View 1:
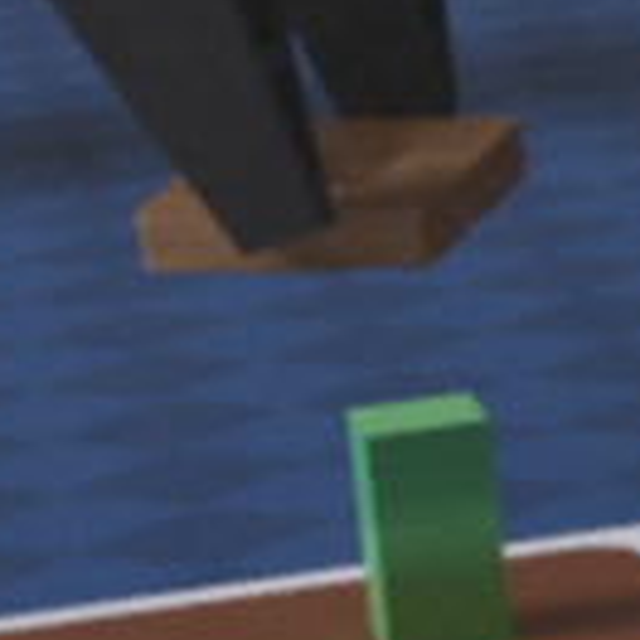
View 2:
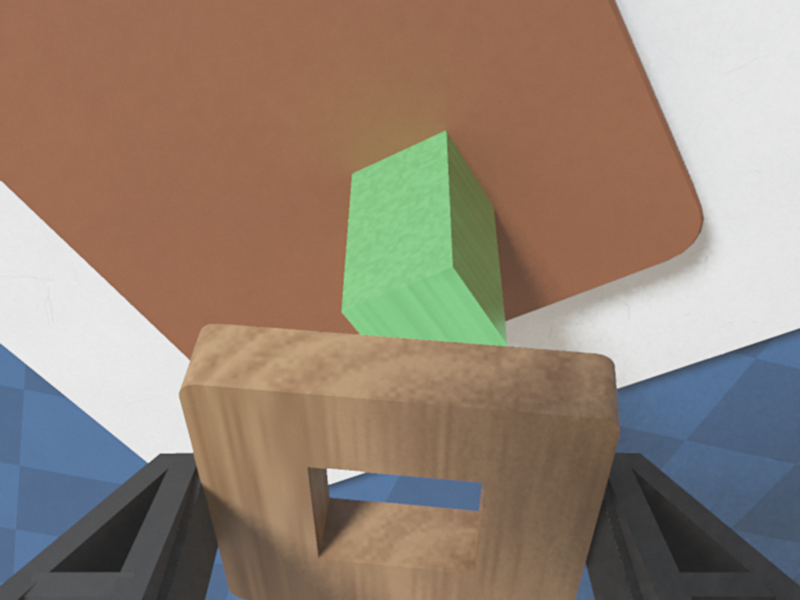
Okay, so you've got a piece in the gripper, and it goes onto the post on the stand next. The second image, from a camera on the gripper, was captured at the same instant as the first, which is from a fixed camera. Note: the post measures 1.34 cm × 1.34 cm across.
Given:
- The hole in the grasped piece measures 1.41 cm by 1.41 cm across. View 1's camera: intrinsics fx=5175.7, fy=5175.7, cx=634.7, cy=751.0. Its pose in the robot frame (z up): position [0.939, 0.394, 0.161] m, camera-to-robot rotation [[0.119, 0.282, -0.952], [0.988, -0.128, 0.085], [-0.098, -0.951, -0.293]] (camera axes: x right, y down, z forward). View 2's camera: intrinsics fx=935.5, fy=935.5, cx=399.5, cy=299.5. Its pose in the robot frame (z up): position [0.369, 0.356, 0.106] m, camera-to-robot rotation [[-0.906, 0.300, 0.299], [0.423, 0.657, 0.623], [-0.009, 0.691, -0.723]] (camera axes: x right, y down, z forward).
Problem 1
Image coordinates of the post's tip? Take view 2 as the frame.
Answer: (426, 329)
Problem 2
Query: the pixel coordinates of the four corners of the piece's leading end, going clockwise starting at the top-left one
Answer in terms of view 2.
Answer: (197, 319), (618, 352), (565, 570), (246, 539)
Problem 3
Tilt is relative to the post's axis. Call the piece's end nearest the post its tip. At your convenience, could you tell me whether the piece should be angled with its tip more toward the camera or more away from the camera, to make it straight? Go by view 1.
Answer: Toward
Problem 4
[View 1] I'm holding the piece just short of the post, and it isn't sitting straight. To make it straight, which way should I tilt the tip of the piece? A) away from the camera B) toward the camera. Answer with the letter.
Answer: B
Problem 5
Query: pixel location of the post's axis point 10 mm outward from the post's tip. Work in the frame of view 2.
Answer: (427, 399)
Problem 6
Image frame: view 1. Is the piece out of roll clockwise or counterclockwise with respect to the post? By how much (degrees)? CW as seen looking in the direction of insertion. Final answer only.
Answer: Clockwise, 29.4°
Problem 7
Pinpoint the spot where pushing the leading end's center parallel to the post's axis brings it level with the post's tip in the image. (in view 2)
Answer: (405, 292)
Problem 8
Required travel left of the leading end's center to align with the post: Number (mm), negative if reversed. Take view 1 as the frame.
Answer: -5.9
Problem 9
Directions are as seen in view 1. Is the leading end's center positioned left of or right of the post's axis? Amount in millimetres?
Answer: Left, 5.9 mm
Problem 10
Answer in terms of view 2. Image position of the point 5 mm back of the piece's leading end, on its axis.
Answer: (398, 508)
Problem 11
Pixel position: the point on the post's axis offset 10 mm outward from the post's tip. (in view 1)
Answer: (406, 323)
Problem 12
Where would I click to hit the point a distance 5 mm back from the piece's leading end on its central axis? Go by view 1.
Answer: (333, 177)
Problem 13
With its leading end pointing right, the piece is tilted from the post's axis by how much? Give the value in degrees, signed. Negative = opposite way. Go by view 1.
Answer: 1.2
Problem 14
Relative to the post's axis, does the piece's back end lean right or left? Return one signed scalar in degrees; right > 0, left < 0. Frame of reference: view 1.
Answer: -1.2
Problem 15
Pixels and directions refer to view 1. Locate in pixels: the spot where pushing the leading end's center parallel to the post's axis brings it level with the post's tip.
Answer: (362, 420)
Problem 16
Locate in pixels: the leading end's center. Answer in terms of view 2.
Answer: (404, 460)
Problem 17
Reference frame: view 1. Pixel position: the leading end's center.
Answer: (339, 222)
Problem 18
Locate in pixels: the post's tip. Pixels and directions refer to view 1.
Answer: (417, 414)
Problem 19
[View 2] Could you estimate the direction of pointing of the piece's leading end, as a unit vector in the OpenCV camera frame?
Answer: [0.11, -0.70, 0.71]
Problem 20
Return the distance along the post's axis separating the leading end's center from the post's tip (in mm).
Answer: 21.6 mm
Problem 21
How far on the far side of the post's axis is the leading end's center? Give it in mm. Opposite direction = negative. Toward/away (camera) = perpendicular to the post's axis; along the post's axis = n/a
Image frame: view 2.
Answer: -5.5
